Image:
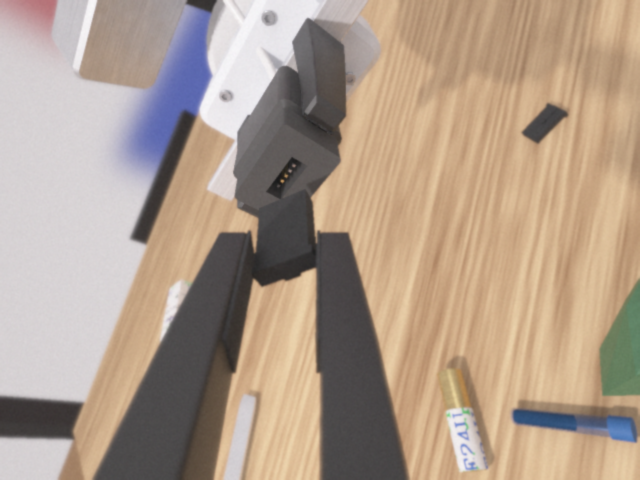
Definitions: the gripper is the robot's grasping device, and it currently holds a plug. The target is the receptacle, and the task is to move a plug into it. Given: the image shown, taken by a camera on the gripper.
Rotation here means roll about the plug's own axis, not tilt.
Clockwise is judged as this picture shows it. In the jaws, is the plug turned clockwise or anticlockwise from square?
anticlockwise
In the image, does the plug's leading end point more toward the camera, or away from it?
away
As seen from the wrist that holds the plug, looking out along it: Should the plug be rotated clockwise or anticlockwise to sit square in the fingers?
clockwise
